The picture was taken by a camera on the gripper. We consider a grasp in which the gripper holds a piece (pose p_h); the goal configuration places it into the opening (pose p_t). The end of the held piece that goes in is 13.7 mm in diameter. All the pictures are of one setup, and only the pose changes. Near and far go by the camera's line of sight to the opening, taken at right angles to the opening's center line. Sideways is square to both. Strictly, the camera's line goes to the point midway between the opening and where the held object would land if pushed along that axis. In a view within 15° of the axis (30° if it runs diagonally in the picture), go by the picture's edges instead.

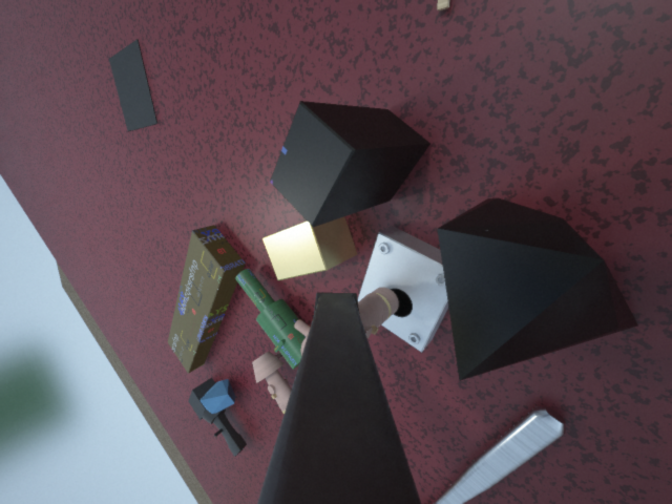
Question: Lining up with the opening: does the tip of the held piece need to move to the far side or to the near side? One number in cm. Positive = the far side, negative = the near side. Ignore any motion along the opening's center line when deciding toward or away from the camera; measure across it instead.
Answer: -0.2
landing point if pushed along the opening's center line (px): (388, 298)
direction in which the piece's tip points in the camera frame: [0.61, -0.29, 0.74]

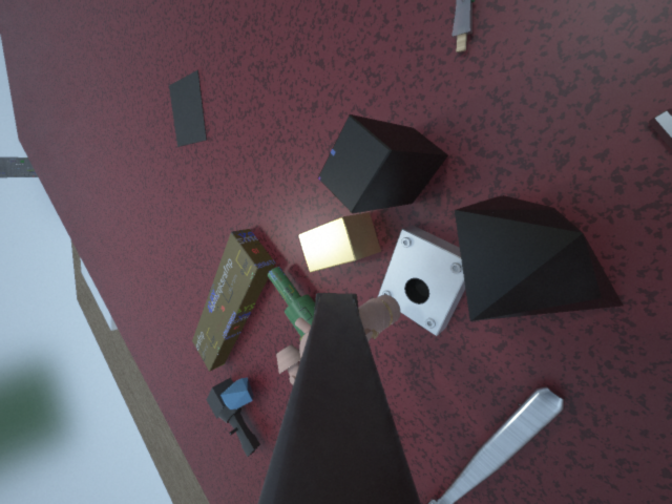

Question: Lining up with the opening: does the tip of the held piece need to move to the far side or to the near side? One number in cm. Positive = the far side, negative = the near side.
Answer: 0.0
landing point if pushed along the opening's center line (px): (416, 291)
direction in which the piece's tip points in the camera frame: [0.65, -0.19, 0.74]

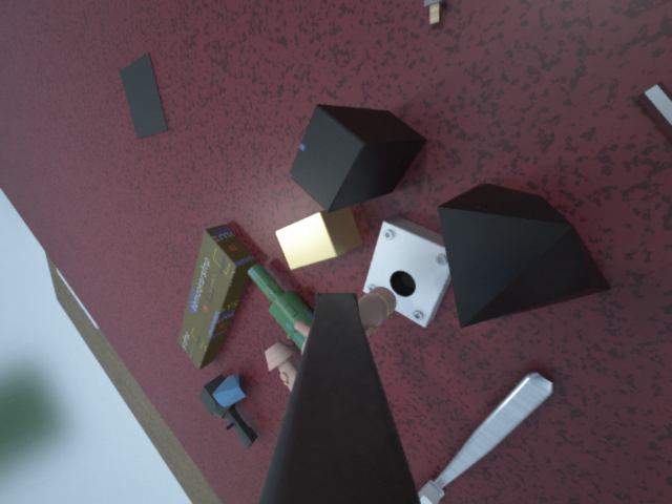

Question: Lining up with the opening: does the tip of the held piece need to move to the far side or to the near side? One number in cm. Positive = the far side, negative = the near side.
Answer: 0.0
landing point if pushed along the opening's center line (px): (402, 283)
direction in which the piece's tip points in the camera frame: [0.59, -0.29, 0.75]

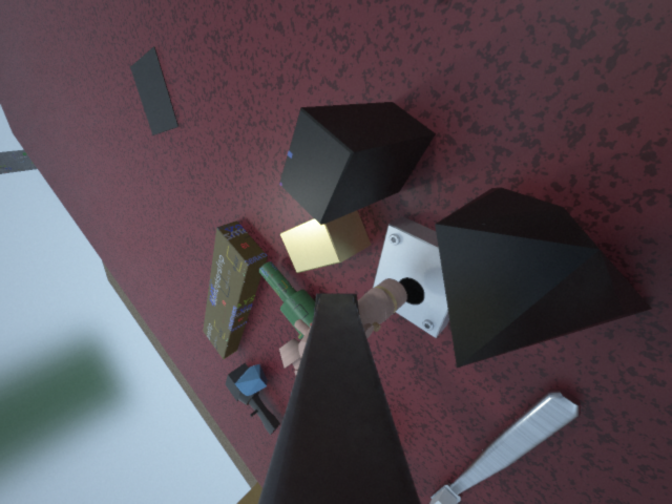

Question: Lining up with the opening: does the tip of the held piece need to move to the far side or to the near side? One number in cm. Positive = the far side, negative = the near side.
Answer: +0.4
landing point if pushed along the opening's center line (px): (408, 279)
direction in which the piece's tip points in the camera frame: [0.71, -0.42, 0.57]

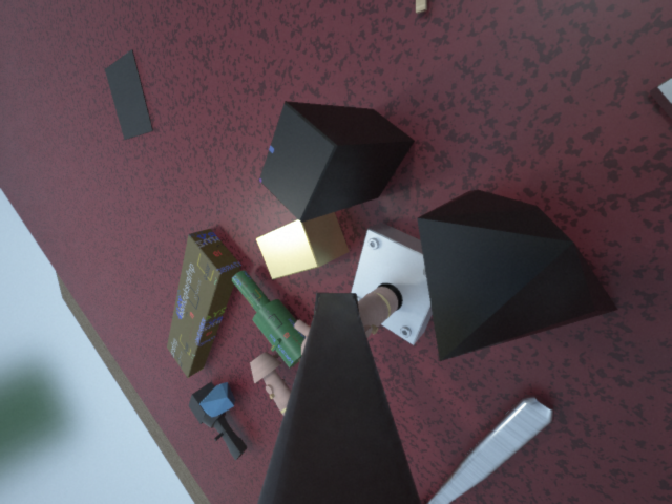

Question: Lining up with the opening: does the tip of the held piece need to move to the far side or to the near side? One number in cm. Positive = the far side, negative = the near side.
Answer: 0.0
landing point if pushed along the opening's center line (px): (388, 297)
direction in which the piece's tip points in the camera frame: [0.61, -0.29, 0.74]

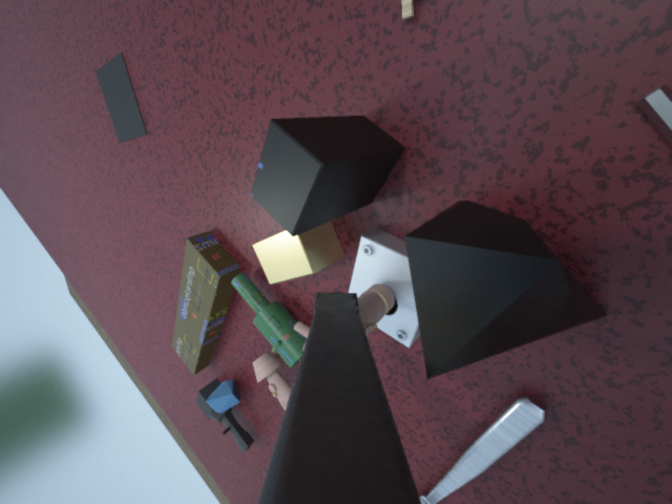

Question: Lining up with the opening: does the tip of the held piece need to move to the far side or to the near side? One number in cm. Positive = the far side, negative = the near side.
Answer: +0.4
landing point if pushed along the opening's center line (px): (384, 294)
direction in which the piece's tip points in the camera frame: [0.56, -0.33, 0.76]

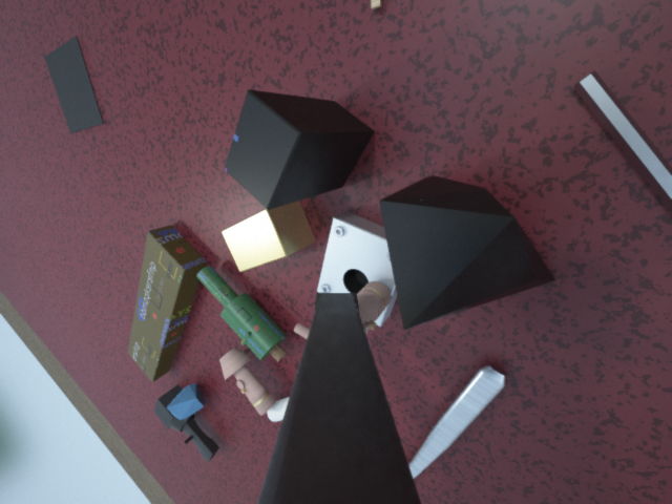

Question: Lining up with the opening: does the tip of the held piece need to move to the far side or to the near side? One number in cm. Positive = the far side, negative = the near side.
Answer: +0.7
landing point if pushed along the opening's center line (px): (380, 291)
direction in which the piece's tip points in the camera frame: [0.51, -0.36, 0.78]
